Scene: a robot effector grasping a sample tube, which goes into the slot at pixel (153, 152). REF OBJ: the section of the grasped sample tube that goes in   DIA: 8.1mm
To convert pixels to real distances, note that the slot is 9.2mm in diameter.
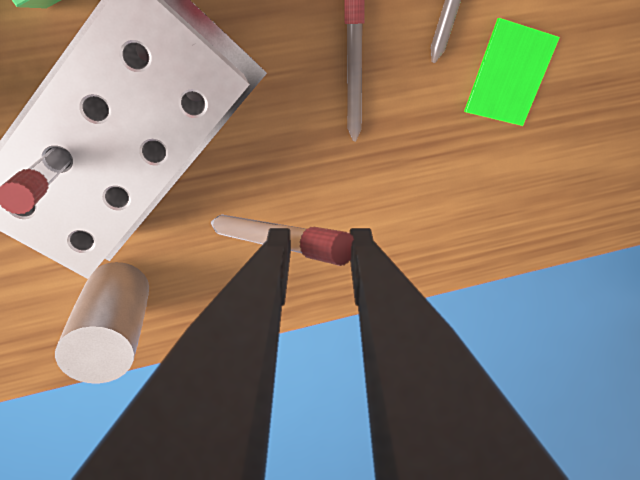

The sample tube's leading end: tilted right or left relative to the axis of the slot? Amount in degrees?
Left, 26 deg
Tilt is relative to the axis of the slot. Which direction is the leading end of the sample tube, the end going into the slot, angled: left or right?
left
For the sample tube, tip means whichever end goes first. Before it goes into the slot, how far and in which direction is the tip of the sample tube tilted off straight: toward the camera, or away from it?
22° away from the camera
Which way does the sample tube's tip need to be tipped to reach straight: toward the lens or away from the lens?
Toward the lens, by 22°.
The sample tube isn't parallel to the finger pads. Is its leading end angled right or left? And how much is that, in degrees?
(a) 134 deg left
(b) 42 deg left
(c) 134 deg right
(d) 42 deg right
b
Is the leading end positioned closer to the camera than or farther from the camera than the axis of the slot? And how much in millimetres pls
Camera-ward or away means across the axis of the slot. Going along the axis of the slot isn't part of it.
Farther, 22 mm
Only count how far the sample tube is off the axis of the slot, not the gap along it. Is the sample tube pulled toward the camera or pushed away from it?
pushed
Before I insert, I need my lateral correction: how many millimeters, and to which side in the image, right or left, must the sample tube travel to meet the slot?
27 mm, left
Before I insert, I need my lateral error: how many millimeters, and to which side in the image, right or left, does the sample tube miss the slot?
27 mm, right
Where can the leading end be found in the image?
(213, 222)
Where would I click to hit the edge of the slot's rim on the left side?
(141, 149)
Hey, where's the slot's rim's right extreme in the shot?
(165, 154)
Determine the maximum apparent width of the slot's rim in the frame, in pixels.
25 px
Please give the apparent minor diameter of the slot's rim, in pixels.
22 px
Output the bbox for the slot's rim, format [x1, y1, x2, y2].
[141, 140, 166, 163]
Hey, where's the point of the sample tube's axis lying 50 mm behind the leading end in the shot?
(288, 237)
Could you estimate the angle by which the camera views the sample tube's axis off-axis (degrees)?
30 deg
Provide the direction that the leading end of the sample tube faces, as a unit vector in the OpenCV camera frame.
[-0.68, -0.13, 0.73]
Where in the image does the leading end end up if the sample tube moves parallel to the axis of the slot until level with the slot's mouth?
(213, 213)
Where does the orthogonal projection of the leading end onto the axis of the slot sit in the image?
(150, 159)
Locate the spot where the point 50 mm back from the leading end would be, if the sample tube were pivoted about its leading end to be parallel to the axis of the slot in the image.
(213, 286)
